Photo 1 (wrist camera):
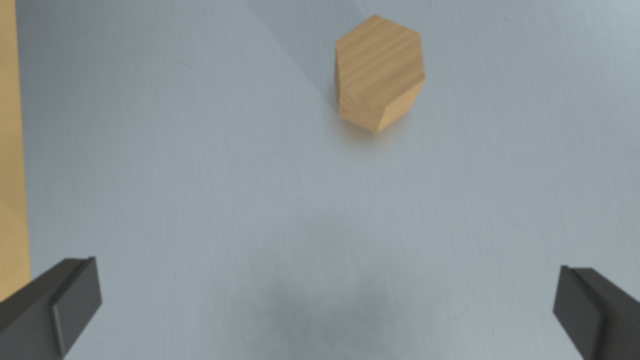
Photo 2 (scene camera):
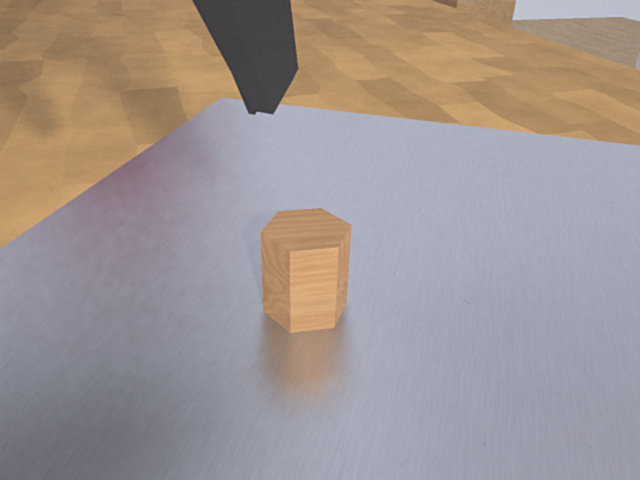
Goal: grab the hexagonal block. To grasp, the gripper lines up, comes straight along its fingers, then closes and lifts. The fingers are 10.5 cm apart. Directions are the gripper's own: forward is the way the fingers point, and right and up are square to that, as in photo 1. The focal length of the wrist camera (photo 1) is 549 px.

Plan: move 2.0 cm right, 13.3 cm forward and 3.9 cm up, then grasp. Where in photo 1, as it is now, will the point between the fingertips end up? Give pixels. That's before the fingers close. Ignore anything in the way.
[375, 43]

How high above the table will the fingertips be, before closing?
3.4 cm

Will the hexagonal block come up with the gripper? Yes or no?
Yes

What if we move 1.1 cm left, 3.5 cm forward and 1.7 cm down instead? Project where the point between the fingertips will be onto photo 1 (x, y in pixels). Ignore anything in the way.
[291, 271]

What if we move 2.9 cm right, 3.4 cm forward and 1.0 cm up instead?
[432, 192]

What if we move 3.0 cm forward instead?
[327, 228]

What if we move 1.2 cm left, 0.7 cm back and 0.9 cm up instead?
[269, 263]

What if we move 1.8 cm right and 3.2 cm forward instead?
[389, 225]

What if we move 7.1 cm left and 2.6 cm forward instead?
[67, 230]
